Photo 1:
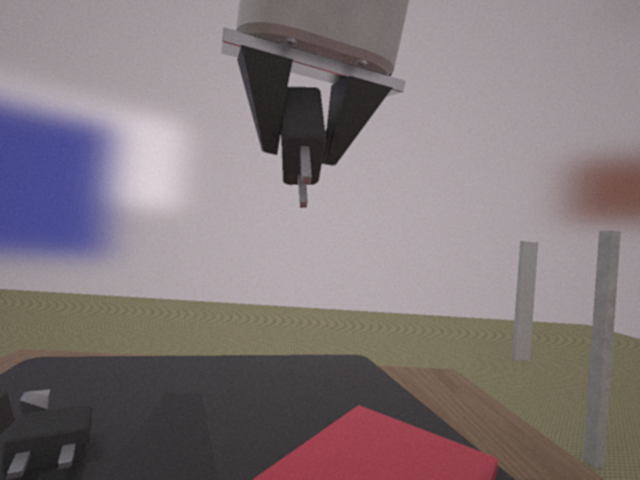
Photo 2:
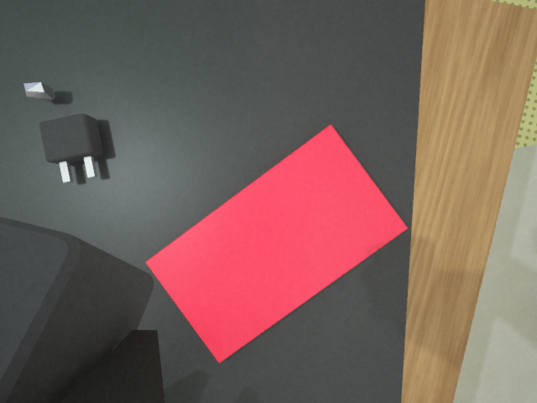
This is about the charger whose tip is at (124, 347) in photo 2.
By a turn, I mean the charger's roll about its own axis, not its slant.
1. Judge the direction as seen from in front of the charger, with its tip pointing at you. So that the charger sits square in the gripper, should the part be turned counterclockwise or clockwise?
Clockwise

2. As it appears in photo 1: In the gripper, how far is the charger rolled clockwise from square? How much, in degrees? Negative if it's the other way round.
-14
